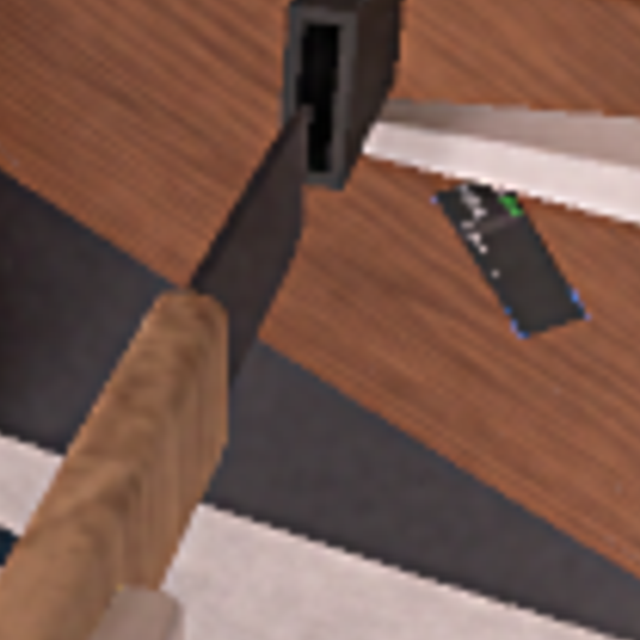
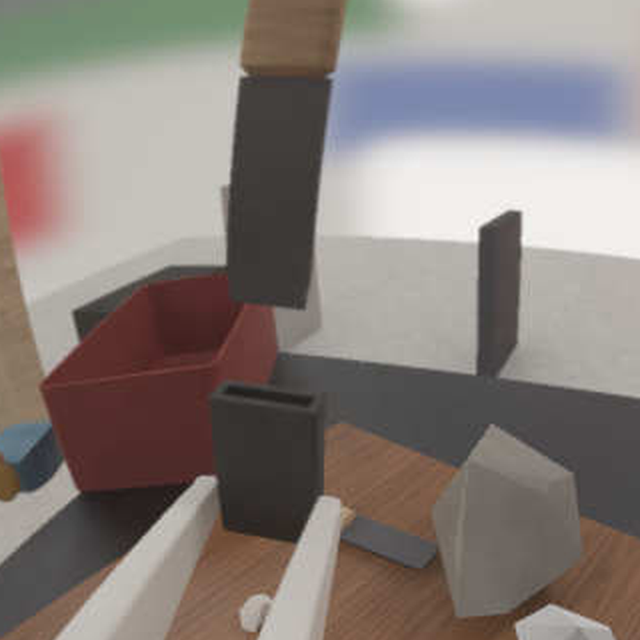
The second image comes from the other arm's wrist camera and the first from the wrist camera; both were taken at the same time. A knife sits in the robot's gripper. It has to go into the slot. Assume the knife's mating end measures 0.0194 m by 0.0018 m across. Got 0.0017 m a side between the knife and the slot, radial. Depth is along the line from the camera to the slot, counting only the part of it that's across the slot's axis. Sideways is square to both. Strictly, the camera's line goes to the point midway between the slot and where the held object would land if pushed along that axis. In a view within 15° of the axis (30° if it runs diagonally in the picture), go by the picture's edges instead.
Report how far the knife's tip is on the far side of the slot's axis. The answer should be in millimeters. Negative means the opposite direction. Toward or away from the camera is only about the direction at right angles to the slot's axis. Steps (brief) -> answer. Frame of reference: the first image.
The first image: tip at (303, 167), slot at (315, 99)
The second image: tip at (267, 305), slot at (267, 394)
Let g be the gap along the axis, d the offset away from the first image's camera, and s the offset to the right in the first image
s ≈ 3.0 mm
In the first image it looks 8.3 mm out along the axis: 0.44 g + 0.9 d - 0.01 s = 8.3
In the second image it looks 19.5 mm out along the axis: 0.88 g + 0.32 d - 0.34 s = 19.5
Solving: g = 24.3 mm, d = -2.6 mm
Answer: -2.6

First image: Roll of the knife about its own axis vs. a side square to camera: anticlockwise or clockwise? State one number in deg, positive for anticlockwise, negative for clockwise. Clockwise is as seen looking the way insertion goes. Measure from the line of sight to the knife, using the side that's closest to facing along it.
24
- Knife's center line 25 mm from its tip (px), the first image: (253, 257)
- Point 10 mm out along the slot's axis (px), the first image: (299, 128)
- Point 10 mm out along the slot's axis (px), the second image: (267, 357)
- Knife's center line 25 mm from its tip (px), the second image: (273, 191)
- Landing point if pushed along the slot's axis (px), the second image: (267, 402)
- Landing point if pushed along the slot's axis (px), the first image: (342, 94)

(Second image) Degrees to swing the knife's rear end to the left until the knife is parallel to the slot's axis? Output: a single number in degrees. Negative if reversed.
0

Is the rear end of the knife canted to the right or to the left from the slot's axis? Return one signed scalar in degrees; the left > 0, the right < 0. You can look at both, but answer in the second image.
0
